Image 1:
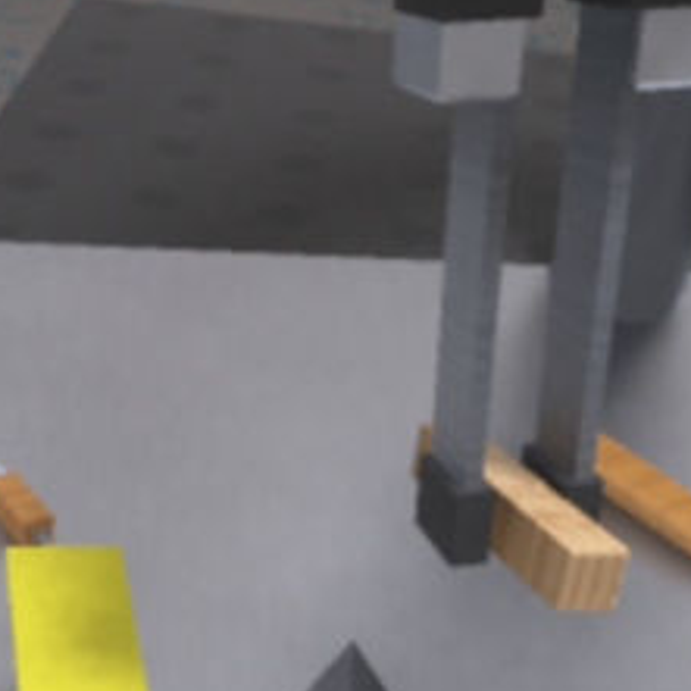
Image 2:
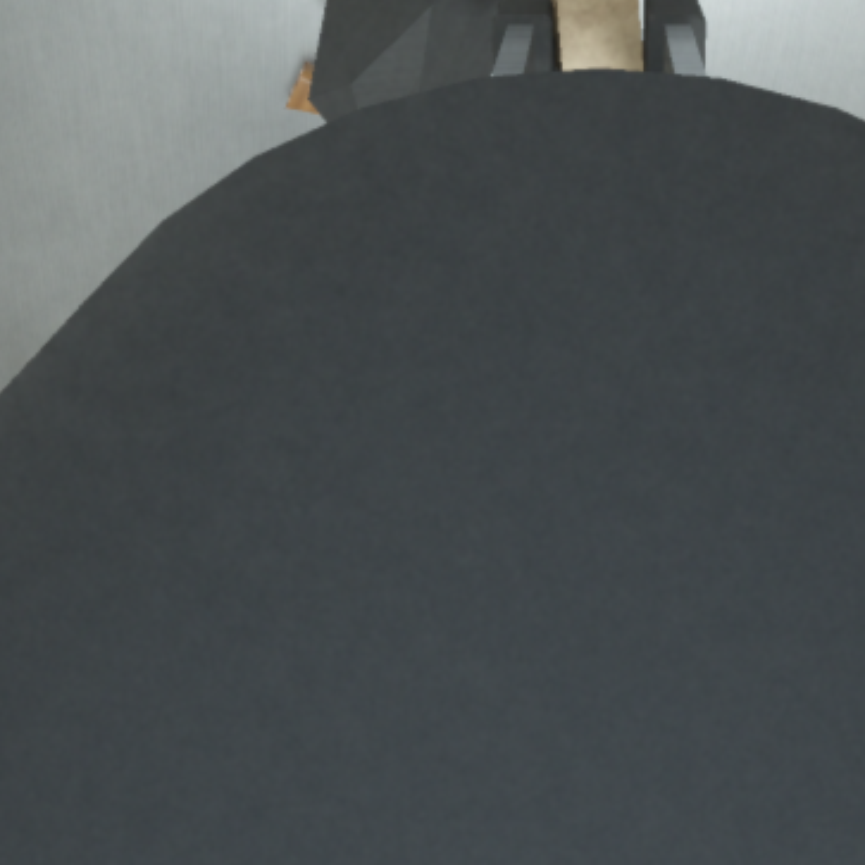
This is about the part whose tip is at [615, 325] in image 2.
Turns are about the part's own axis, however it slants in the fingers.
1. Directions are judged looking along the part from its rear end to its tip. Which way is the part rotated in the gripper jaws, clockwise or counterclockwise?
counterclockwise

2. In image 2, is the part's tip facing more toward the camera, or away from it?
away

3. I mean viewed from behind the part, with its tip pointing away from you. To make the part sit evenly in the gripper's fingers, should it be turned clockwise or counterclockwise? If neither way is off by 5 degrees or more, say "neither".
clockwise
